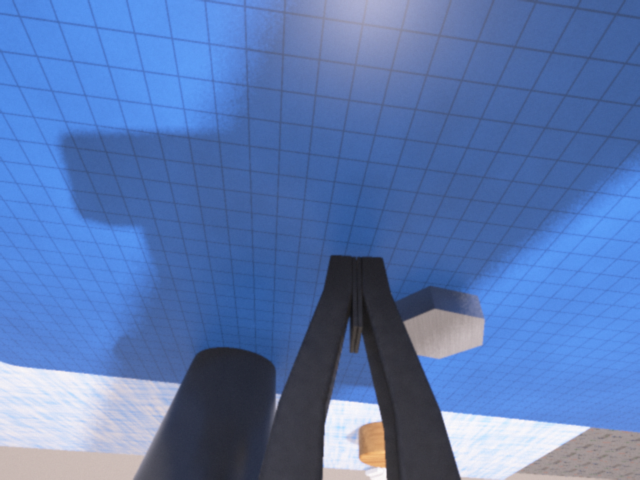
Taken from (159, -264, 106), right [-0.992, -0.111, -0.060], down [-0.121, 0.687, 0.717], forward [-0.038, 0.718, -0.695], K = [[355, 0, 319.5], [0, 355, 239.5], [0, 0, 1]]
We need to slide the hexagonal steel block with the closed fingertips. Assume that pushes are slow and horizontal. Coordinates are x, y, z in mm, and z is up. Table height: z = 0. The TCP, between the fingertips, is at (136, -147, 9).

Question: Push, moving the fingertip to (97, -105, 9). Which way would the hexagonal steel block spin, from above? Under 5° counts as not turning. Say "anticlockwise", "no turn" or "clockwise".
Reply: anticlockwise

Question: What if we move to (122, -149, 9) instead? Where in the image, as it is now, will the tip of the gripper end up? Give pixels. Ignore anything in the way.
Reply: (388, 273)

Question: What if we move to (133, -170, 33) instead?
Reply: (377, 286)

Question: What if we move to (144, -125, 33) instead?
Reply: (329, 346)
